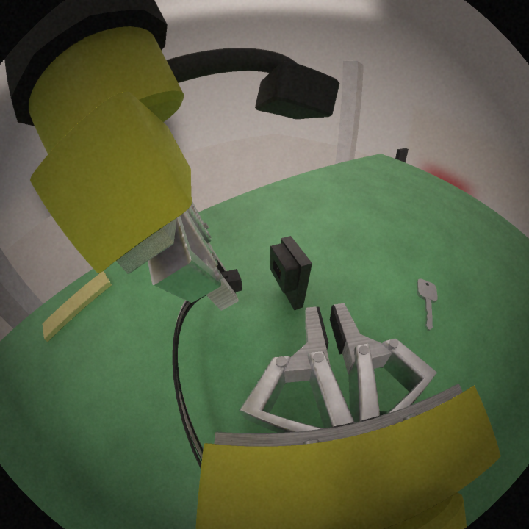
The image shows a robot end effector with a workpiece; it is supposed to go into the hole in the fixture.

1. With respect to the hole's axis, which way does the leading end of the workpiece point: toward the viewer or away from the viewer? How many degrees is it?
1.5 degrees away
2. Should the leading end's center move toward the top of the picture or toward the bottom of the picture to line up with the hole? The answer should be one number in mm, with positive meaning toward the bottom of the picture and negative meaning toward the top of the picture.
0.5
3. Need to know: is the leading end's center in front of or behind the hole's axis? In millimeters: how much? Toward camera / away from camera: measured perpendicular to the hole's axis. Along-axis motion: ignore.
Hard to tell from this view: probably between 5.0 mm in front and 5.0 mm behind. I'd look again from closer, or from another side.
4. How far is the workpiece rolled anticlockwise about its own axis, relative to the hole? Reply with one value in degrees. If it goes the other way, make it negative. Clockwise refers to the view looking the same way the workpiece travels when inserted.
9.4
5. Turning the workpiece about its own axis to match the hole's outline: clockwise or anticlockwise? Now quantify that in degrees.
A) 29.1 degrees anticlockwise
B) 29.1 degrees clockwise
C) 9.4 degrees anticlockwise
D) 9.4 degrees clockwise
D
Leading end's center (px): (239, 279)
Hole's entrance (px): (276, 269)
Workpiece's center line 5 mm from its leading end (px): (231, 281)
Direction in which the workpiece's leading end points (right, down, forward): [0.94, -0.21, 0.26]
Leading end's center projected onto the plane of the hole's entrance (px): (277, 268)
